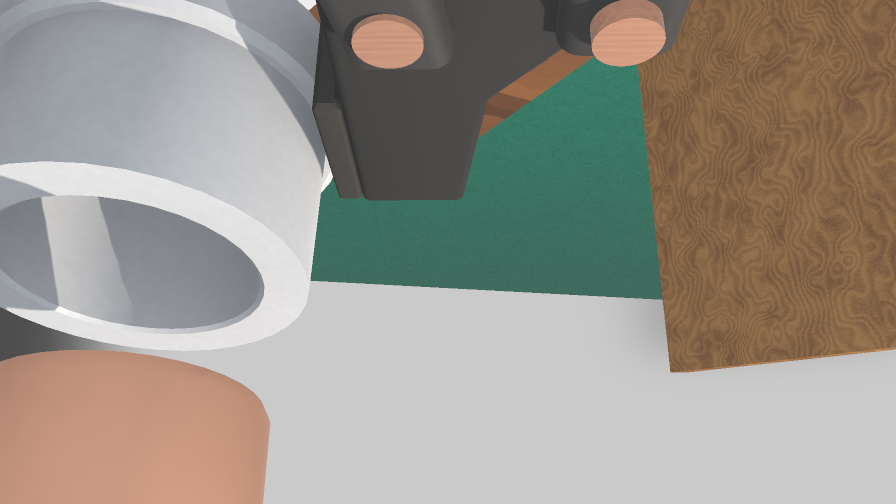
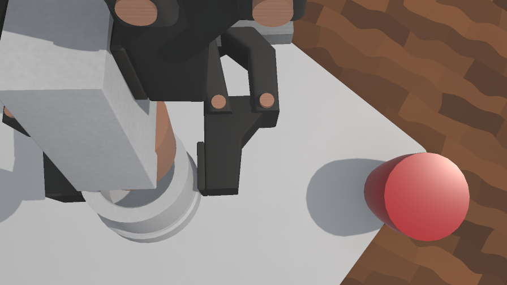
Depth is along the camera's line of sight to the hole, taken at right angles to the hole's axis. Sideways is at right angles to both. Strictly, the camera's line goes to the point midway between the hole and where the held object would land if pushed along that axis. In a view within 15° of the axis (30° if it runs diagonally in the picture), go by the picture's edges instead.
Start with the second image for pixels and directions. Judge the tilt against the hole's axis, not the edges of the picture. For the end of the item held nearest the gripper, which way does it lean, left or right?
right

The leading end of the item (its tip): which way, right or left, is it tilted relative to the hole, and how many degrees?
Left, 2°

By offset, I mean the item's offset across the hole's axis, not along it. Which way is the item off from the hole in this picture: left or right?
right

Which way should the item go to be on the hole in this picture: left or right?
left
